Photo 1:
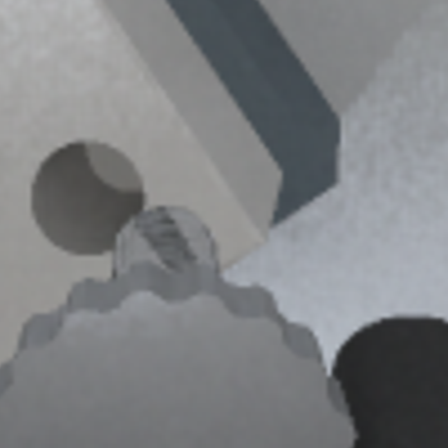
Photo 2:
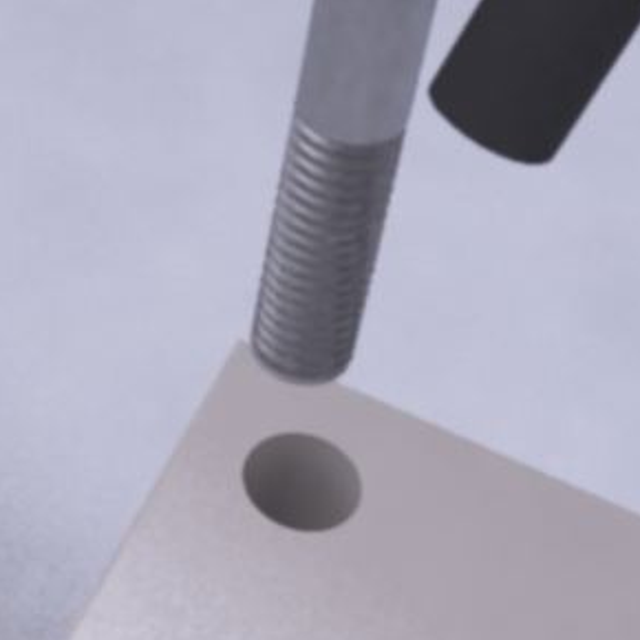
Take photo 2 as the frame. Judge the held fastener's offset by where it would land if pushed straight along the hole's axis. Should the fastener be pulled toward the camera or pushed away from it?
pulled

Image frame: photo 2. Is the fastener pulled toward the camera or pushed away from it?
pushed

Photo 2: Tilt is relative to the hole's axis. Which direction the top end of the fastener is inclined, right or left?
It is inclined to the left.

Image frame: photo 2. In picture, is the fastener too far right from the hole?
No

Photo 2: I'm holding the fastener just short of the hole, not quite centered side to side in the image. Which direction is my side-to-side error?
Leftward.

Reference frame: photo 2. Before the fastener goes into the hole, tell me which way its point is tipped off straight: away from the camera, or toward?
Toward

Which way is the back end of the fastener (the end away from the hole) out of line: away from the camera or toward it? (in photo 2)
Away from the camera

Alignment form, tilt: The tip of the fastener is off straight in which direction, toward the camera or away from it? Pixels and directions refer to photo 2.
The tip is off straight by 5° toward the camera.
